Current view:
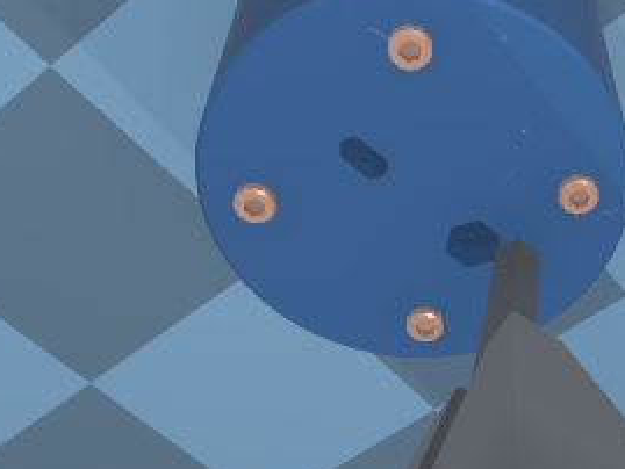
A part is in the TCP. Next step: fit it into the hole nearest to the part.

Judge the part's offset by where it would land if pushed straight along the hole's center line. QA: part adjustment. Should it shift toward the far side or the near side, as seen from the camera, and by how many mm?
Near side, 2 mm
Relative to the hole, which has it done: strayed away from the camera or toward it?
away
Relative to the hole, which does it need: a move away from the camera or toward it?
toward
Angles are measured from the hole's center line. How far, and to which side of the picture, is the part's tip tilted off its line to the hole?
4° to the right
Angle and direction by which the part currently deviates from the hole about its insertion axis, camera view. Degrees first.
11° counterclockwise
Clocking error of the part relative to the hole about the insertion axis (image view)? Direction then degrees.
CCW 11 deg
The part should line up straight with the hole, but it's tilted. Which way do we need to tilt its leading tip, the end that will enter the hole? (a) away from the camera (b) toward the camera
b
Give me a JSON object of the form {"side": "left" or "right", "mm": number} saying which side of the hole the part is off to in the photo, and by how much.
{"side": "right", "mm": 6}
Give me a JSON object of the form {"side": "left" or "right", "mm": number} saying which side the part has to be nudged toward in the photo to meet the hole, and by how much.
{"side": "left", "mm": 6}
